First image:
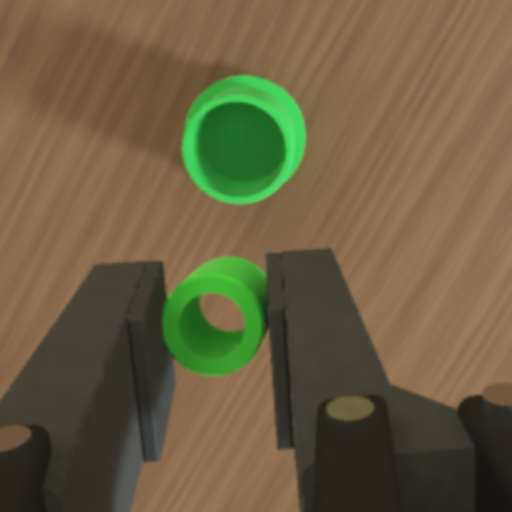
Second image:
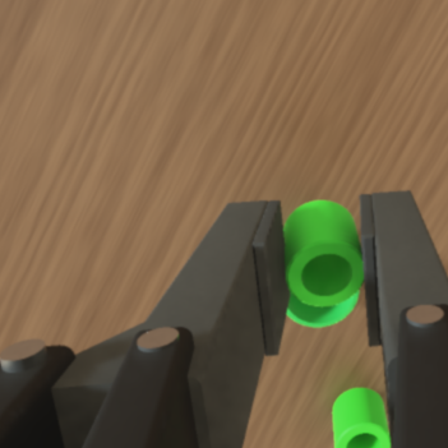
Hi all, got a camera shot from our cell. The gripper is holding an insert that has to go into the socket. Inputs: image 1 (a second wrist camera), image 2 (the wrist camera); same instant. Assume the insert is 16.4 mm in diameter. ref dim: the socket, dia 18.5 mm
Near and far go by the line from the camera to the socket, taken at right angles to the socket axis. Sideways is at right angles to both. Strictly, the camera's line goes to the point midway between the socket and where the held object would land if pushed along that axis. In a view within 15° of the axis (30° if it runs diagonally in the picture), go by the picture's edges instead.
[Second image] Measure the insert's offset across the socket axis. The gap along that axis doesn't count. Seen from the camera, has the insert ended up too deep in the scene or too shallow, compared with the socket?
Too shallow
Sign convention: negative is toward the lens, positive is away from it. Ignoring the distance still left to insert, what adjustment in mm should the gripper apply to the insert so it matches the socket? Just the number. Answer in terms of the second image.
24.3
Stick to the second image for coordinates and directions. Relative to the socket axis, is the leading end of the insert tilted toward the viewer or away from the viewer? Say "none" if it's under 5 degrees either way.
Toward
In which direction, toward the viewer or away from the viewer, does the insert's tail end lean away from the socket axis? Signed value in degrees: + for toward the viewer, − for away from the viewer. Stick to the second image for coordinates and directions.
-8.5
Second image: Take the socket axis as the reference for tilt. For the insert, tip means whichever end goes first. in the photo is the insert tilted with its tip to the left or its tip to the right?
left
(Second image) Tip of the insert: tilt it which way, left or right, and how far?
2.8° to the right
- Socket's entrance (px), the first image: (237, 150)
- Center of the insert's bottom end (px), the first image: (229, 302)
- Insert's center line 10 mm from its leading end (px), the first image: (219, 315)
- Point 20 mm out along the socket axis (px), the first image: (226, 170)
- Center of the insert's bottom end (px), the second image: (319, 232)
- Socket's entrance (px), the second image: (319, 292)
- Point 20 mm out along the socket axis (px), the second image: (321, 333)
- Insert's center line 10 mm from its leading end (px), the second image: (323, 256)
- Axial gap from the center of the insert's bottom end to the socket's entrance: 16.9 mm
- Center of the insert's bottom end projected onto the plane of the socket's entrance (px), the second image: (318, 206)
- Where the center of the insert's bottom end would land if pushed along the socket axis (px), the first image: (238, 272)
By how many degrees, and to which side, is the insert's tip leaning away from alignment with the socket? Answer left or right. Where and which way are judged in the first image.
5.9 degrees, right
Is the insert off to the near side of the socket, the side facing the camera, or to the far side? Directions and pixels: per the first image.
far
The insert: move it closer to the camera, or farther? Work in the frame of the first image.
Closer
